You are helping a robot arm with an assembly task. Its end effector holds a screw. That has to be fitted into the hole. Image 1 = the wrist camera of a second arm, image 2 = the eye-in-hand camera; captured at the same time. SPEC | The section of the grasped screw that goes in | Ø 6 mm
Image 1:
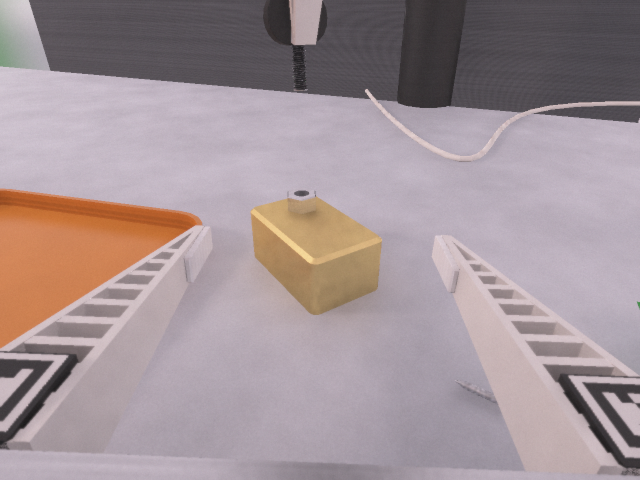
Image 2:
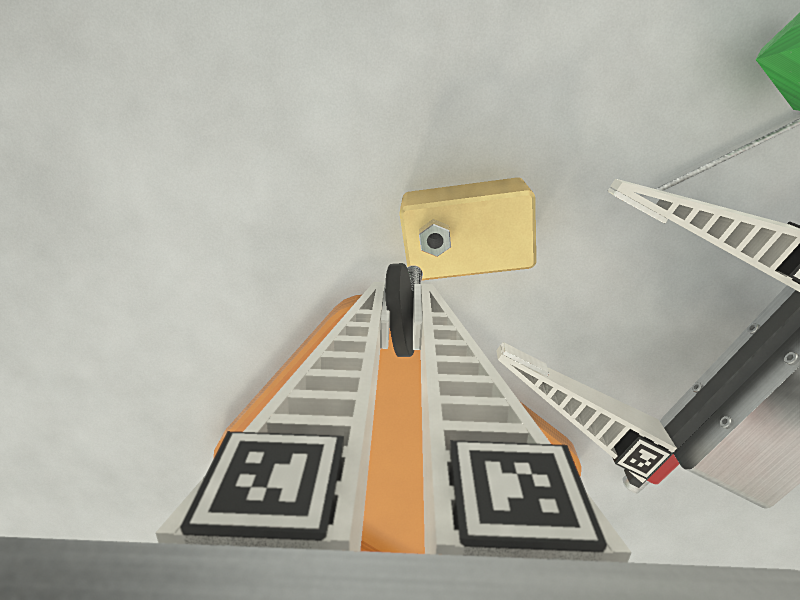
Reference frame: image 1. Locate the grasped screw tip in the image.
(300, 90)

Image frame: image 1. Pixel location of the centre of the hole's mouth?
(301, 193)

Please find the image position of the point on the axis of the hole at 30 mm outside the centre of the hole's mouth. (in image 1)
(300, 122)

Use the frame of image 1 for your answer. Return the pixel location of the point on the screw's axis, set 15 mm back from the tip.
(298, 48)

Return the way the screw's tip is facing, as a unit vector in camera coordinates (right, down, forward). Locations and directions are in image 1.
[0.04, 0.90, 0.43]

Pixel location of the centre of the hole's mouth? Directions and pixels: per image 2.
(435, 241)

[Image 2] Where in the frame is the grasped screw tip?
(413, 273)

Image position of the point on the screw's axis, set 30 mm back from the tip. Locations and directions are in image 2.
(399, 319)

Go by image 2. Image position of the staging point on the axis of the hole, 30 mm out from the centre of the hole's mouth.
(436, 271)

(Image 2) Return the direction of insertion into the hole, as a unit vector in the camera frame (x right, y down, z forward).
[0.05, -0.45, 0.89]

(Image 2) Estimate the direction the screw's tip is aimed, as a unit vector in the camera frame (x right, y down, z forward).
[0.15, -0.44, 0.88]

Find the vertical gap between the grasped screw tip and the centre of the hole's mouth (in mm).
41 mm

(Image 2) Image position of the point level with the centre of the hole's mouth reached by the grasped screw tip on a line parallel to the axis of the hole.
(416, 232)

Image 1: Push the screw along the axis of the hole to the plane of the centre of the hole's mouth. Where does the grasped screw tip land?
(302, 186)

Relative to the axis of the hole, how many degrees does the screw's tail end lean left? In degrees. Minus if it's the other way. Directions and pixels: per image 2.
6

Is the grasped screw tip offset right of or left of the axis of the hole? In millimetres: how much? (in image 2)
Left, 7 mm

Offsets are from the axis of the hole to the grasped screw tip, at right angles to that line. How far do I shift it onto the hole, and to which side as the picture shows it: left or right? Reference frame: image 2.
7 mm to the right

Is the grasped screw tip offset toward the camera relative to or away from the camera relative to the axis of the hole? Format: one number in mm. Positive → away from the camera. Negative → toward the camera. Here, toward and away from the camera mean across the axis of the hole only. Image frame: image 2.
-4
